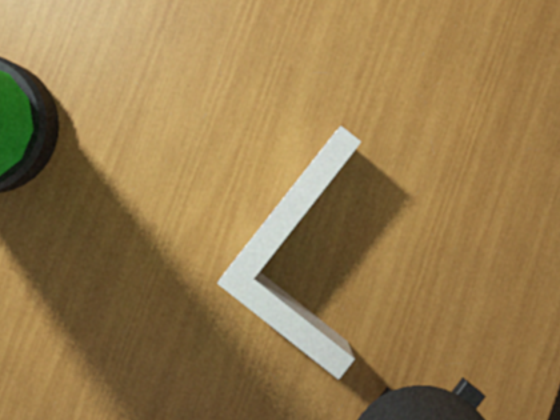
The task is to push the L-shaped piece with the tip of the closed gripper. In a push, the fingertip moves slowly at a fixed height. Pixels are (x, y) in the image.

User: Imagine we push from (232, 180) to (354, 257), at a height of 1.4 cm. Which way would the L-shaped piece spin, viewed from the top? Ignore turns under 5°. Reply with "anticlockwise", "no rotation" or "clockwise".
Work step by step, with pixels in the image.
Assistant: In the image, it goes mostly right.
The center of mass is at (291, 254).
The push's line passes above the center of mass.
Pushing right, above the center of mass, turns it clockwise.
Answer: clockwise
